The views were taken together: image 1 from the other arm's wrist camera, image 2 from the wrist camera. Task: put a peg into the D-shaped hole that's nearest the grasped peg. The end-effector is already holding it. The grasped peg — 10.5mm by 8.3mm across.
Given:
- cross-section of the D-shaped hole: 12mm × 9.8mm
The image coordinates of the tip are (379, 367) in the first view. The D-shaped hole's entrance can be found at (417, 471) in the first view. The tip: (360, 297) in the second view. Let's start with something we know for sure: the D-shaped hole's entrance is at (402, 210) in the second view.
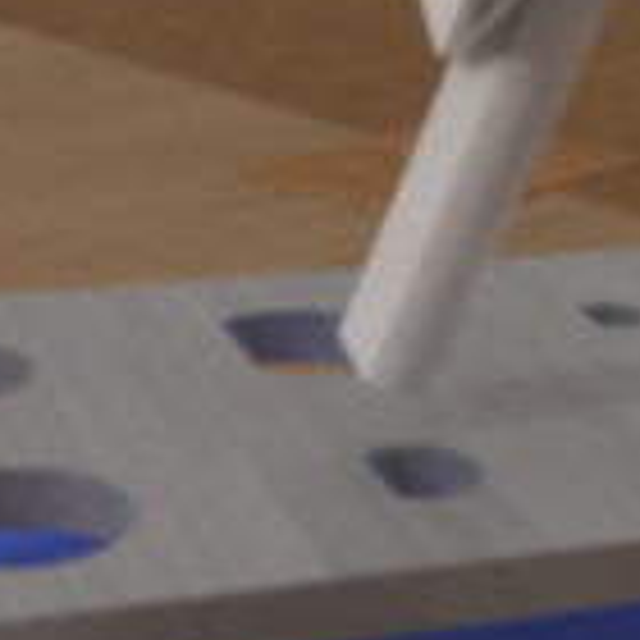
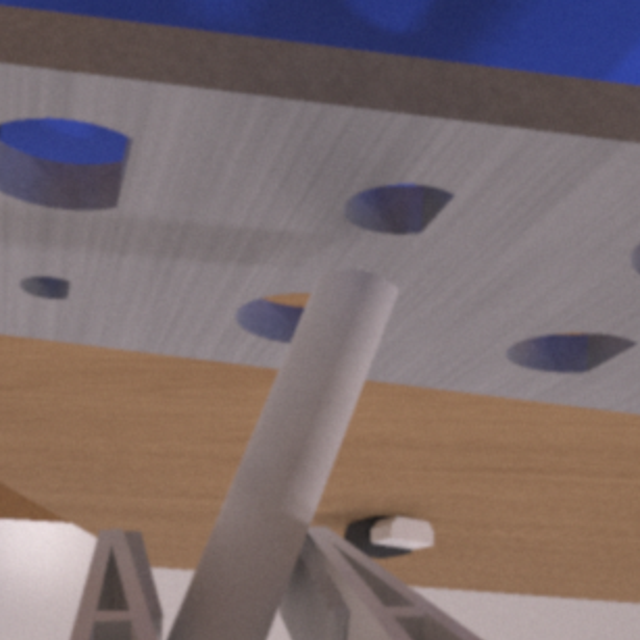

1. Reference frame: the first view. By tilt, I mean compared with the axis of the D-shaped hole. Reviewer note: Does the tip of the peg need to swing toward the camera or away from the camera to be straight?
The tip needs to swing 4.2° toward the camera.

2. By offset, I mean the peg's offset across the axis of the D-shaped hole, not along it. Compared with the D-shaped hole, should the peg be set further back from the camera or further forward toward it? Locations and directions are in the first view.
Further forward

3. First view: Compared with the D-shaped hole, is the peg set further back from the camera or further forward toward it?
Further back

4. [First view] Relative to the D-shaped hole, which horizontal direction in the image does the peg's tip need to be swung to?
Right

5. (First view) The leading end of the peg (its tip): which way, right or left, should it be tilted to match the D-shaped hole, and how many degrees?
Right, 21.1°

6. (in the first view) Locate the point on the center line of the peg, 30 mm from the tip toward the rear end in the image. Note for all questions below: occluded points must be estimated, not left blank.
(515, 55)

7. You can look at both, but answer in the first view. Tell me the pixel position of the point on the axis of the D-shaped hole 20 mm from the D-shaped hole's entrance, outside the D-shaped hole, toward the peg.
(425, 244)

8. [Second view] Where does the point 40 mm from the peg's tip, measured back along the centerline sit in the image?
(238, 605)

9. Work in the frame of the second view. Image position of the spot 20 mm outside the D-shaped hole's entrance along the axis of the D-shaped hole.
(393, 392)

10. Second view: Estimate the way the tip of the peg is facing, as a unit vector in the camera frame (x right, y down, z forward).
[0.42, -0.81, 0.41]

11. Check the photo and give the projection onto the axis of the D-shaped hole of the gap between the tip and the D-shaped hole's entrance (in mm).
5.4 mm

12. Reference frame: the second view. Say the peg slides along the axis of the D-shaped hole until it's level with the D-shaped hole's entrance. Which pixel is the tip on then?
(363, 253)

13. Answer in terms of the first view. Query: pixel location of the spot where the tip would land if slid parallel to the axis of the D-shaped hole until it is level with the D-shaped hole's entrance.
(378, 423)

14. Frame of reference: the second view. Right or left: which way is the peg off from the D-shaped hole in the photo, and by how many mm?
Left, 3.9 mm

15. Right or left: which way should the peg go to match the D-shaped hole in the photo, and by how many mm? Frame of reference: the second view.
Right, 3.9 mm

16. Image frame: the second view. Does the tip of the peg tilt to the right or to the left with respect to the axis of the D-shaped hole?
Right

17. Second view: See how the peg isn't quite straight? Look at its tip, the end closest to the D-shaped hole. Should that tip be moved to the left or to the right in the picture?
Left
